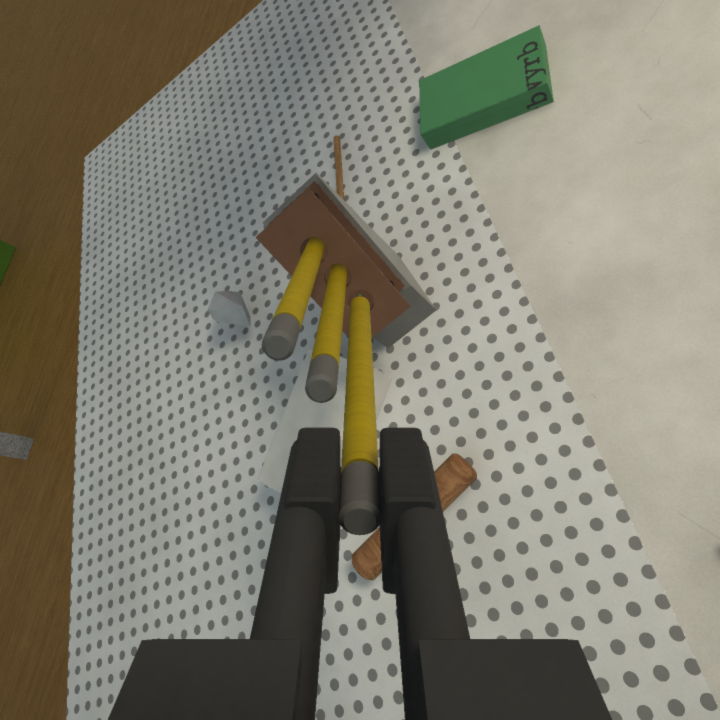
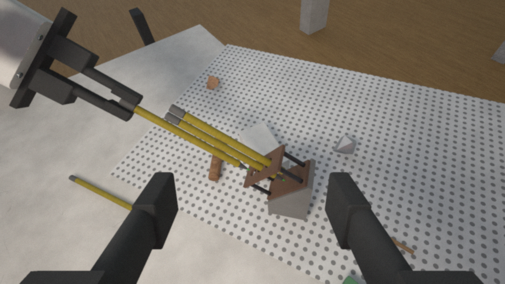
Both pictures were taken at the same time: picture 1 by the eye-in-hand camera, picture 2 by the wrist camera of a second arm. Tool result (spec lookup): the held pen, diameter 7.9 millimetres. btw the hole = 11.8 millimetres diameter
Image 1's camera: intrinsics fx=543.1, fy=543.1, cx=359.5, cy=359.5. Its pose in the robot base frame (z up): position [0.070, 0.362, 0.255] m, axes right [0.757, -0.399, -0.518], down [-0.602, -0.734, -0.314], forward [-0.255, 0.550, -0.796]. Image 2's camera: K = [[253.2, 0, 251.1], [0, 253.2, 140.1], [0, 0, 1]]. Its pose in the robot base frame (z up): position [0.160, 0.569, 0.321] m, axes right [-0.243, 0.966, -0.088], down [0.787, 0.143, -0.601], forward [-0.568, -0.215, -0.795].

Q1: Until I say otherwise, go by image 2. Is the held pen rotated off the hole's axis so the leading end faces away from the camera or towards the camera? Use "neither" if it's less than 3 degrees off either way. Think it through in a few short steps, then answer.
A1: If it were straight, the held pen would be seen about 69° from end-on
It's seen about 69° from end-on
Its tail end leans 69 - 69 = 0°
Answer: neither

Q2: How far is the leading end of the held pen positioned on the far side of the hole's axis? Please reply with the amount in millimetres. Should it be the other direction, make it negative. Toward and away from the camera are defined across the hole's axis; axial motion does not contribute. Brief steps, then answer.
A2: Image 2: leading end at (249, 170), hole at (253, 171)
Image 1: leading end at (359, 295), hole at (360, 302)
Let g be the gap along the axis, d the offset away from image 2's camera, and s the offset downward in image 2
s ≈ 0.7 mm
In image 2 it looks 4.3 mm out along the axis: 0.93 g + 0.38 d = 4.3
In image 1 it looks -2.9 mm out along the axis: 0.29 g + 0.94 d - 0.17 s = -2.9
Solving: g = 6.7 mm, d = -5.0 mm
Answer: -5.0

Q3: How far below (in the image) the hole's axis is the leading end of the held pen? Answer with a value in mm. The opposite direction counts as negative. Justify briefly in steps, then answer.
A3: Leading end at (249, 170), hole at (253, 171)
Gap along the axis ≈ 6.7 mm
Pushed straight in, it lands at (254, 172)
Its miss has a component of 0.6 px down in the image
Scale that way ≈ 0.89 px/mm
Offset = 0.6 / 0.89 = 0.7 mm
Answer: 0.7

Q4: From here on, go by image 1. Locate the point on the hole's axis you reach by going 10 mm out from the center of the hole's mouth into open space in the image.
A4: (360, 309)

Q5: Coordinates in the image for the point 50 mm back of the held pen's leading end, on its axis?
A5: (359, 336)

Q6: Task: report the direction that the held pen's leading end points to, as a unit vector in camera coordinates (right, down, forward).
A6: [0.00, -0.39, 0.92]

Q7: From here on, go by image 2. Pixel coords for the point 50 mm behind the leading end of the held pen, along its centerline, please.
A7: (210, 149)

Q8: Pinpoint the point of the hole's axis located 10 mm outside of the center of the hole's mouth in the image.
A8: (246, 167)

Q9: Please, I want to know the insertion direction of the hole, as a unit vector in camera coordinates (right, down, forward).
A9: [0.82, 0.48, 0.31]

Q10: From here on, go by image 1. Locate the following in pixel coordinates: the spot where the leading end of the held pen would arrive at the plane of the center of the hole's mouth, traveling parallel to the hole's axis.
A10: (359, 291)
